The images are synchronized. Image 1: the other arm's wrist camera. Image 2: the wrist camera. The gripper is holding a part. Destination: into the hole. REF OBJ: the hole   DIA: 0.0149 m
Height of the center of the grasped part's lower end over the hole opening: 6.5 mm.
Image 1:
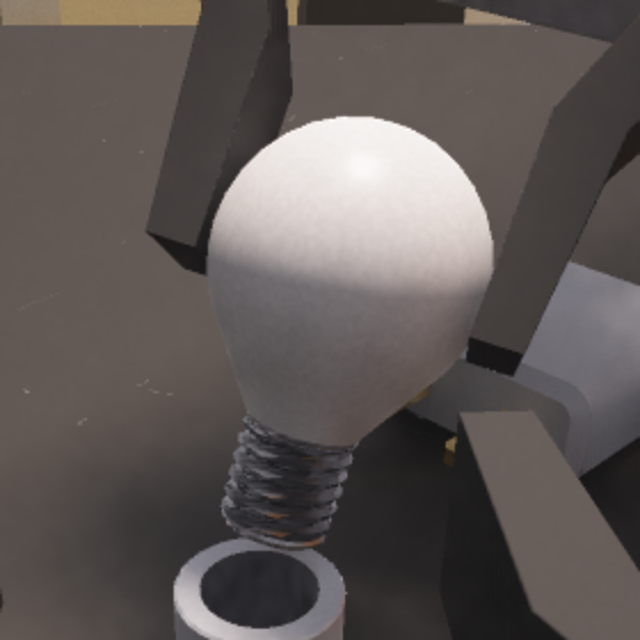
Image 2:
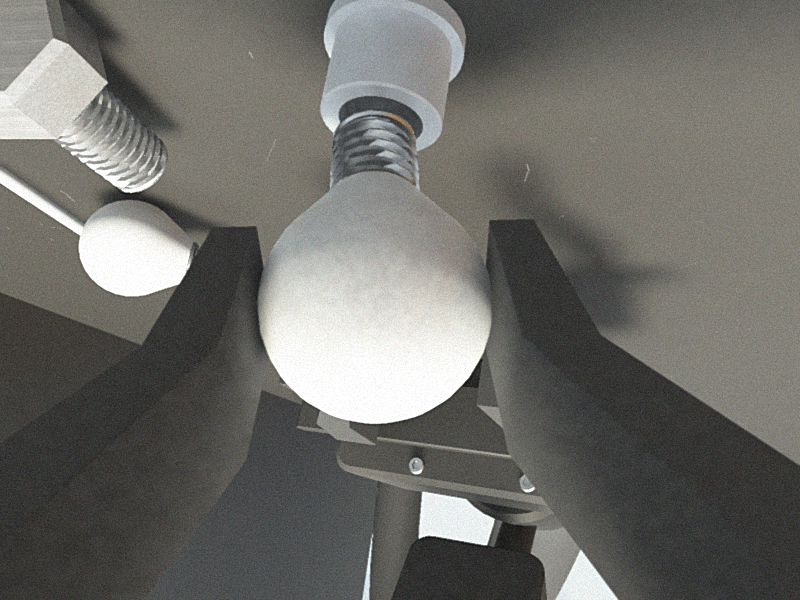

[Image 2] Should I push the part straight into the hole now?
Not yet. Tilt the part's back end 7° left and 17° to the far side, pivoting on its leading end. Shift the part 1 mm right and 5 mm to the far side. Then push it straight in.
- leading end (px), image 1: (272, 525)
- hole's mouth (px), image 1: (259, 587)
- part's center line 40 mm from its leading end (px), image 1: (369, 197)
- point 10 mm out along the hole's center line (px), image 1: (259, 523)
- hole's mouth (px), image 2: (380, 122)
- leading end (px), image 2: (374, 140)
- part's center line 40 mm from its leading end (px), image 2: (376, 356)
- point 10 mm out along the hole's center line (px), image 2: (371, 173)
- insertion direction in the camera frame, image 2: [0.15, -0.94, 0.29]
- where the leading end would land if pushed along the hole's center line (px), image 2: (380, 107)
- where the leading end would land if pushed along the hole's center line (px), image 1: (271, 565)
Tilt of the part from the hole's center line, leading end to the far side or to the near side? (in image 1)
near side
